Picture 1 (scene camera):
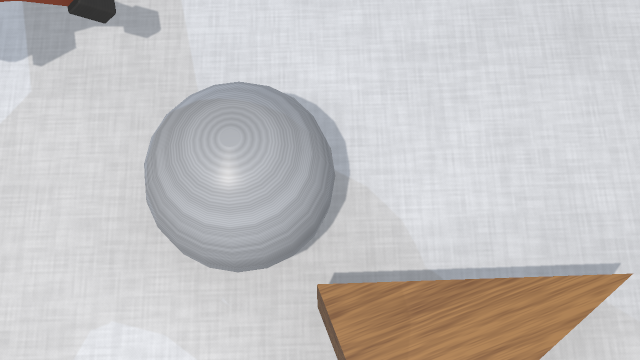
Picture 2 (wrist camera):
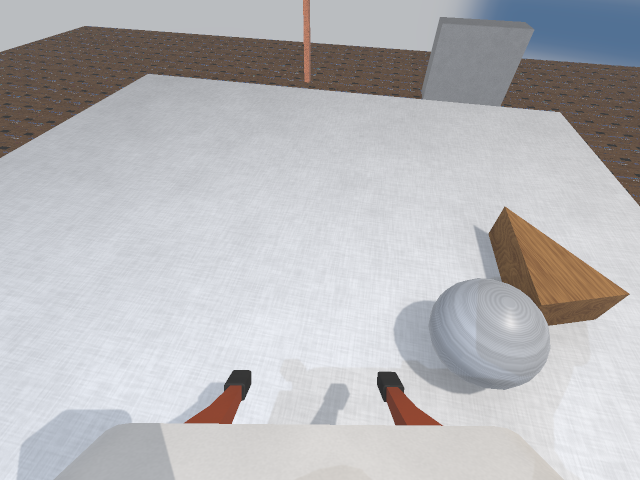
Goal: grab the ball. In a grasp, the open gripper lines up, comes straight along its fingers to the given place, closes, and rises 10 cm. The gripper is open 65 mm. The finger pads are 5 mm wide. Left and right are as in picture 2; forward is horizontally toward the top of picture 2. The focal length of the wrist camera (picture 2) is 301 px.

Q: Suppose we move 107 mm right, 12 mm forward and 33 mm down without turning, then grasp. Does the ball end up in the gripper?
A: No
